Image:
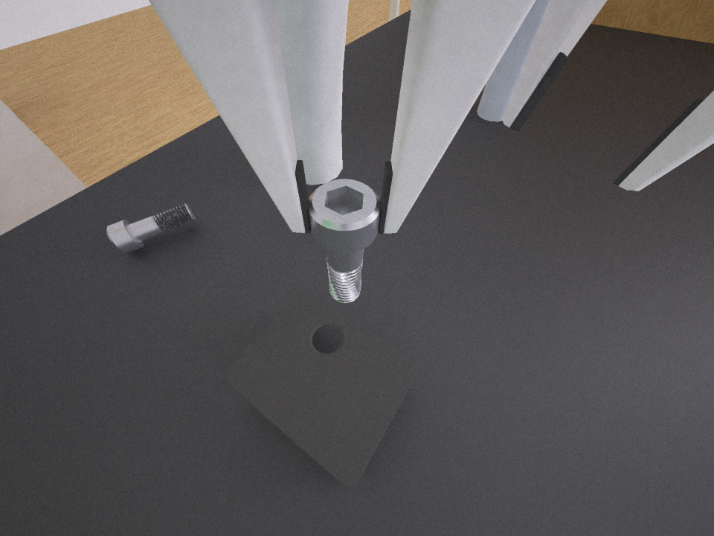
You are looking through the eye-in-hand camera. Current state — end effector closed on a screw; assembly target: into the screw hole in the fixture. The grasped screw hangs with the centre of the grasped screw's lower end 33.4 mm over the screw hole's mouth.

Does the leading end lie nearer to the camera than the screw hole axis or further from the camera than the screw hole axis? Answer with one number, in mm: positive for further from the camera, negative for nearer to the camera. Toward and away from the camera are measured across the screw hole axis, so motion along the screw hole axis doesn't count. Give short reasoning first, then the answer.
Leading end at (345, 290), screw hole at (326, 338)
Gap along the axis ≈ 33.4 mm
Pushed straight in, it lands at (347, 312)
Its miss has a component of 21.5 px further from the camera
Scale that way ≈ 1.3 px/mm
Offset = 21.5 / 1.3 = 16.5 mm
Answer: +16.5

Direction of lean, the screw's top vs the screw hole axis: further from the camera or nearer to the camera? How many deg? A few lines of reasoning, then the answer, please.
If it were straight, the screw would be seen about 30° from end-on
It's seen about 30° from end-on
Its top leans 30 - 30 = 0°
Answer: 0°

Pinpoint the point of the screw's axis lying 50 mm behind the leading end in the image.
(344, 239)

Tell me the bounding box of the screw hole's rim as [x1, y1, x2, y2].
[312, 324, 341, 353]

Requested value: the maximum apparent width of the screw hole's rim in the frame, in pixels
30 px

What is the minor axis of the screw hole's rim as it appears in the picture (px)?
28 px

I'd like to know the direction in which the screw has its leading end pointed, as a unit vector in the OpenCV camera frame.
[-0.01, 0.56, 0.83]

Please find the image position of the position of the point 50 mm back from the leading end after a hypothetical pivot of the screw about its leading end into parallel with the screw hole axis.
(340, 239)
